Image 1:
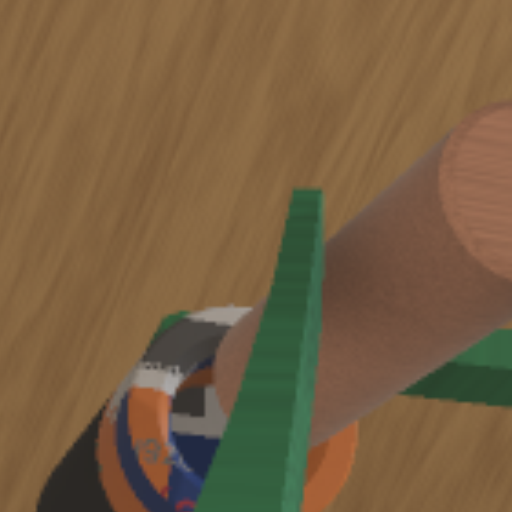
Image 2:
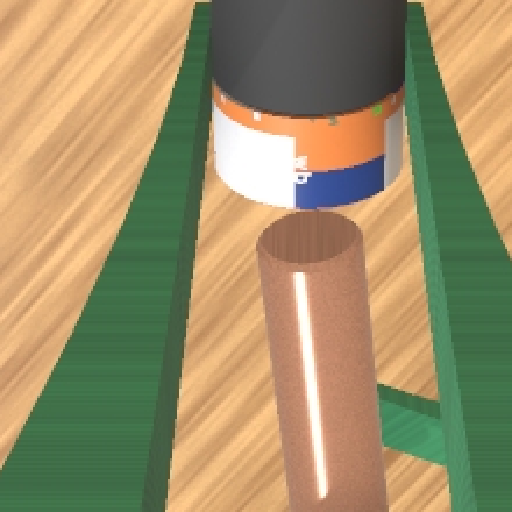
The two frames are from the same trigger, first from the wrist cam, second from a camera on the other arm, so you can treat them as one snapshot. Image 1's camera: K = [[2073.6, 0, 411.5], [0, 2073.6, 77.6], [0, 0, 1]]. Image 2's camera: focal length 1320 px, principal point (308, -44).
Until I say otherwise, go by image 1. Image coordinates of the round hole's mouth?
(245, 417)

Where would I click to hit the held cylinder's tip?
(281, 380)

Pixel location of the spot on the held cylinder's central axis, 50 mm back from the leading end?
(471, 235)

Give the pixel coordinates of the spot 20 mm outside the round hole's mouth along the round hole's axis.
(306, 354)

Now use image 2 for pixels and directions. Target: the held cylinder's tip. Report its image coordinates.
(308, 235)

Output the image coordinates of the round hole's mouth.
(308, 160)

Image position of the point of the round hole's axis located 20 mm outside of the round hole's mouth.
(308, 281)

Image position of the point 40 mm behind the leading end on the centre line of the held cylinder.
(333, 457)

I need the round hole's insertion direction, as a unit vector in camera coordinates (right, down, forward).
[0.00, -0.93, -0.37]

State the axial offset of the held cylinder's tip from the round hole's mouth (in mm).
12.3 mm

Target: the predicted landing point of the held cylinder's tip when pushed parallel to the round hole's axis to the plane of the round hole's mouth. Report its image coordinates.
(308, 160)

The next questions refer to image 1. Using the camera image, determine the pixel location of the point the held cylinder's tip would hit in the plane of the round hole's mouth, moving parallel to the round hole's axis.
(245, 417)

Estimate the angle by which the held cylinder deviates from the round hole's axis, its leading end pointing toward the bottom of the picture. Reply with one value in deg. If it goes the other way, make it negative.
-5

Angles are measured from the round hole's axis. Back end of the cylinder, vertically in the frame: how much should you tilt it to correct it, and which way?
5°, up
